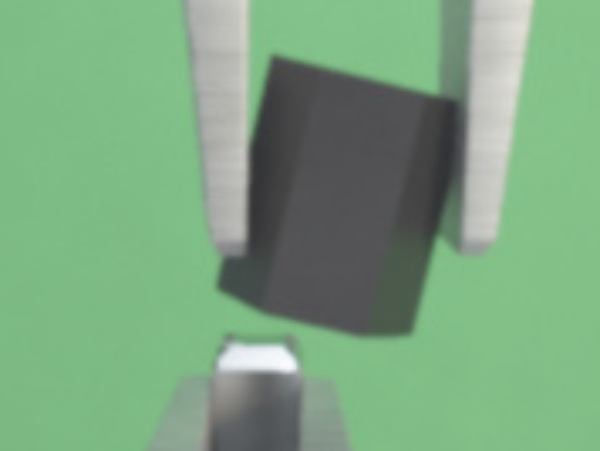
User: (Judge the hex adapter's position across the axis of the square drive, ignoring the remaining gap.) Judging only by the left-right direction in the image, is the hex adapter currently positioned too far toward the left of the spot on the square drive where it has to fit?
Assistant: No

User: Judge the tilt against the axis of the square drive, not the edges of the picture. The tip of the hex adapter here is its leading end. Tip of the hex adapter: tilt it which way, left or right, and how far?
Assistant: 12.8° to the right

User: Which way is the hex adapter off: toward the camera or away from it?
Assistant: Toward the camera, 9.7 mm.

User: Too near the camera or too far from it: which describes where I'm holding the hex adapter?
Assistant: Too near the camera.

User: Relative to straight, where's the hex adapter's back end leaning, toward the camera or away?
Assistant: It's leaning away from the camera.
